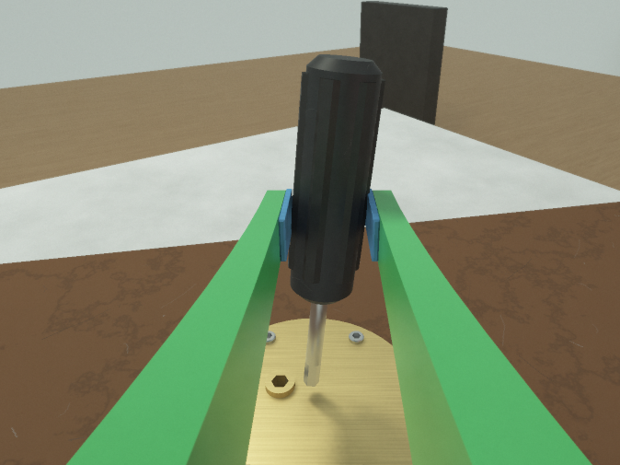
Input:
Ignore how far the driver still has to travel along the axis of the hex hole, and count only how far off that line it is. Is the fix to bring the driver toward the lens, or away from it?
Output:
Away from the lens, 4.4 mm.

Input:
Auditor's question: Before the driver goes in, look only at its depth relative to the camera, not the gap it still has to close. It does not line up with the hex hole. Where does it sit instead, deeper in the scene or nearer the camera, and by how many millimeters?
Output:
Nearer the camera, 4.4 mm

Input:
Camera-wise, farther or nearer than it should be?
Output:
Nearer

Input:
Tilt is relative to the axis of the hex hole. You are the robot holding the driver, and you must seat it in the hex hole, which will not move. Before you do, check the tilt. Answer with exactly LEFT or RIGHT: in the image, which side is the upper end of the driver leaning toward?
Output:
RIGHT

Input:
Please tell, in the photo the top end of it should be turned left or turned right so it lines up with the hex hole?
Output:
left

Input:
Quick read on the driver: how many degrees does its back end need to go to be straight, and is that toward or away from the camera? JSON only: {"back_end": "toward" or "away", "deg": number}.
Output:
{"back_end": "toward", "deg": 5}

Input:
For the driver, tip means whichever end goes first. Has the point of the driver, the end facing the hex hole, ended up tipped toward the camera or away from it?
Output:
Toward the camera

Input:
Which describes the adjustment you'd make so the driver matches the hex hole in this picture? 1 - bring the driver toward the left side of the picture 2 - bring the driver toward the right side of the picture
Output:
1

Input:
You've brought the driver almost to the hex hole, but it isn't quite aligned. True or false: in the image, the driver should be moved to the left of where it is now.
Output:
True

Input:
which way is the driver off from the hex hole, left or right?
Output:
right
